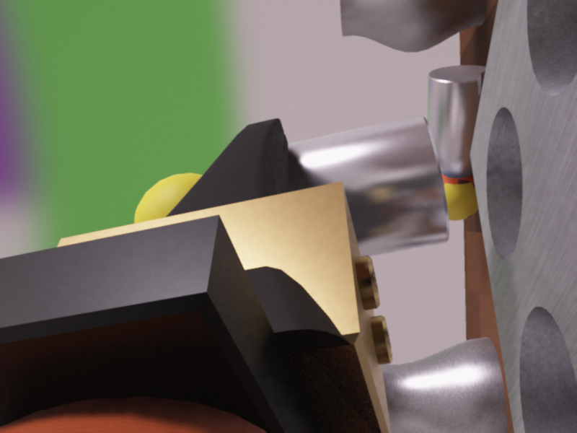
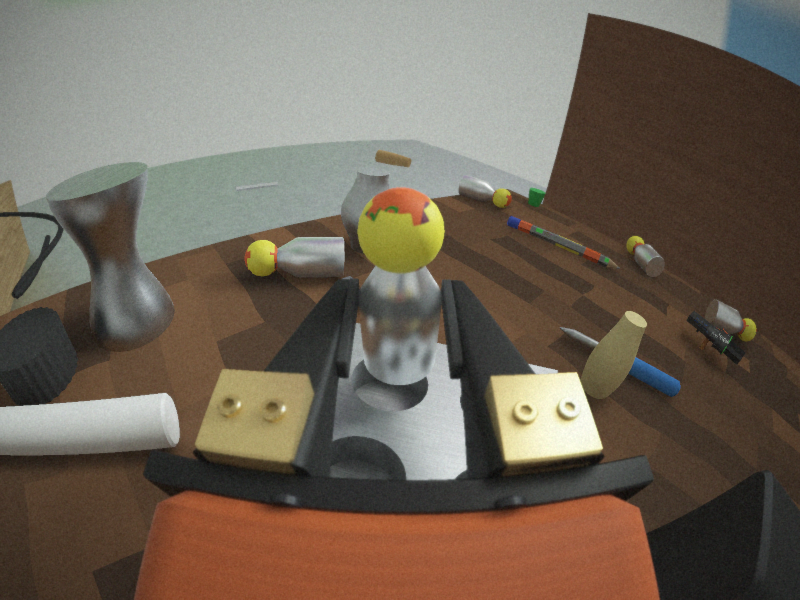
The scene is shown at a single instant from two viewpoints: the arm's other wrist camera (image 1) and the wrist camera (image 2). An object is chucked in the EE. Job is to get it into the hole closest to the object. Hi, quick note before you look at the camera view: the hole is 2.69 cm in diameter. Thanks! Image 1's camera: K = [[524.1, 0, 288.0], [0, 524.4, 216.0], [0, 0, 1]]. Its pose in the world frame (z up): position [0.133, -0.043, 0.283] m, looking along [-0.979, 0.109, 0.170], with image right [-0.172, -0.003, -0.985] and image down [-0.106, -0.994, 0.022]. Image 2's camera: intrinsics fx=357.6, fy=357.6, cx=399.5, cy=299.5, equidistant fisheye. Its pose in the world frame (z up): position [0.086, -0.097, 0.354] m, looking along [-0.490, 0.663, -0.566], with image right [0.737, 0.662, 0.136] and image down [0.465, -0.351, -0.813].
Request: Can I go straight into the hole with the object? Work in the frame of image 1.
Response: Not yet. Swing the object's back end 10° toward the top of the picture, pivoting on its leading end. Move the object 0.15 cm toward the bottom of the picture. Then push it straight in.
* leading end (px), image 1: (434, 178)
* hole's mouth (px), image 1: (501, 184)
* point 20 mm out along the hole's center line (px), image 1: (386, 188)
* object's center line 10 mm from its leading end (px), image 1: (379, 189)
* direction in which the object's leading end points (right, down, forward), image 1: [0.97, -0.19, -0.17]
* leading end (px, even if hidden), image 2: (399, 357)
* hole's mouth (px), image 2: (390, 380)
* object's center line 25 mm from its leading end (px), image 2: (400, 299)
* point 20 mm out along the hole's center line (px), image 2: (397, 337)
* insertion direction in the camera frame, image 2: [-0.14, 0.81, 0.57]
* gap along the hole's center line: 1.15 cm
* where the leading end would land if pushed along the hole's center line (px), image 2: (395, 380)
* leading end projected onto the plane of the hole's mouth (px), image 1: (503, 176)
